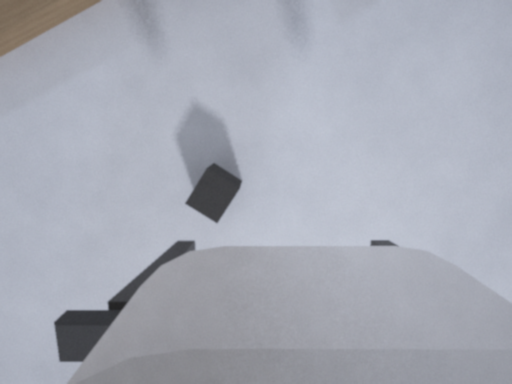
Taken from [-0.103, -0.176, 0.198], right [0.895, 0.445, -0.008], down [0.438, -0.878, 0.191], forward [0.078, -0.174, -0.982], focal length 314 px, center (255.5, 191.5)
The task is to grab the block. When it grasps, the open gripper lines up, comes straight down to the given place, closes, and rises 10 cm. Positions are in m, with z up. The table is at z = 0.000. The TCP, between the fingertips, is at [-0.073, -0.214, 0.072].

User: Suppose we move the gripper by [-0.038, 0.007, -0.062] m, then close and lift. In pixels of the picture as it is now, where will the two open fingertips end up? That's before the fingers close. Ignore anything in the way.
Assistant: [163, 172] and [285, 171]

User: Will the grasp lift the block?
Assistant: No

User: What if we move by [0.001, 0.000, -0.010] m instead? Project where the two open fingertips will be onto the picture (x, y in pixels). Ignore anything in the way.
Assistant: [202, 239] and [365, 238]

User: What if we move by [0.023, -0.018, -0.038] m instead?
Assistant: [233, 266] and [366, 266]

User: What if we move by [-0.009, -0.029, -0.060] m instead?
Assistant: [181, 244] and [299, 244]

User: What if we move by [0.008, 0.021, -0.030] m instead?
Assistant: [238, 196] and [384, 195]

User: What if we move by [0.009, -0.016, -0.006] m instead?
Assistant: [202, 279] and [365, 279]

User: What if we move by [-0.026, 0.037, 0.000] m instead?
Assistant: [174, 139] and [361, 138]
